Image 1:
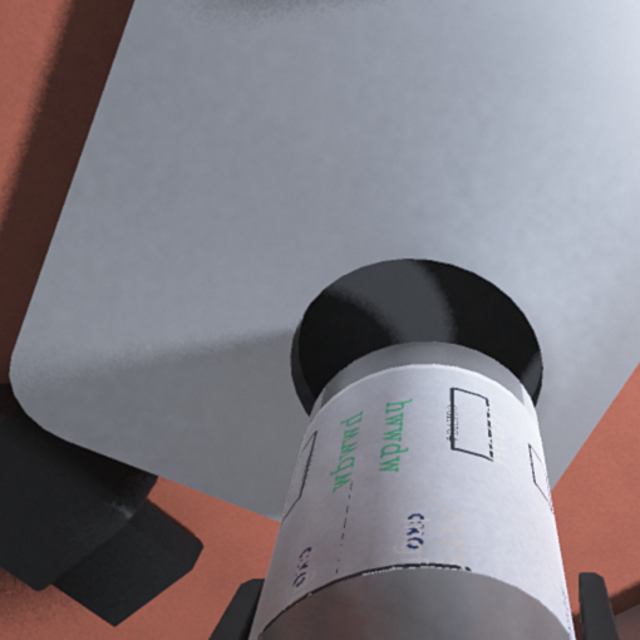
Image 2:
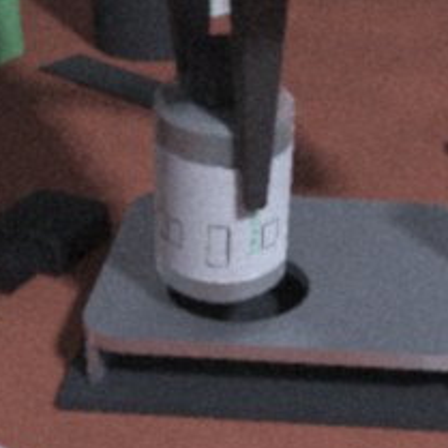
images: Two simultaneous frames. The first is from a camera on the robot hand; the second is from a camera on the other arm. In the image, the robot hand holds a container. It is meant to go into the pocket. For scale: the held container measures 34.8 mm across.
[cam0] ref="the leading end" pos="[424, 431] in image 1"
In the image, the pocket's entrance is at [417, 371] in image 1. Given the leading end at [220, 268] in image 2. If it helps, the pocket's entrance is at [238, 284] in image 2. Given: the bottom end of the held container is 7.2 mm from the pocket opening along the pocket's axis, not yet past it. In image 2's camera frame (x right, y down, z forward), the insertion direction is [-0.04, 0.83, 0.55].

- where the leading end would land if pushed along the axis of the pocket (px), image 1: [430, 402]
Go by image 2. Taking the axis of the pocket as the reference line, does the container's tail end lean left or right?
right
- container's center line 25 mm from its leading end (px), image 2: [222, 189]
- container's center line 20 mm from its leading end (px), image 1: [420, 532]
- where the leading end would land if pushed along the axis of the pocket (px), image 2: [220, 291]
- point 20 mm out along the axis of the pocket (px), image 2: [237, 220]
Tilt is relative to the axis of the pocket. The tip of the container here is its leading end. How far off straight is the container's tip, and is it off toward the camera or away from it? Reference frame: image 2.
5°, away from the camera
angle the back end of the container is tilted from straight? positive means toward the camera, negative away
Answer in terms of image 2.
+5°
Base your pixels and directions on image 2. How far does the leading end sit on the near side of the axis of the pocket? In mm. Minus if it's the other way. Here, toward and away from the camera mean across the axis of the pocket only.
4
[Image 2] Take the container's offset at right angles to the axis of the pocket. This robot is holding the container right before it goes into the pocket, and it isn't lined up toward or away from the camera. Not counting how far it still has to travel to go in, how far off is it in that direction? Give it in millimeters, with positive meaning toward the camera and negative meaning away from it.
+4 mm
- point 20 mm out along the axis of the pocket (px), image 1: [397, 457]
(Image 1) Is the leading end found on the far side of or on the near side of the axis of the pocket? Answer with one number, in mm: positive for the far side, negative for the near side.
5
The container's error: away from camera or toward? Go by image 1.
Away from the camera.
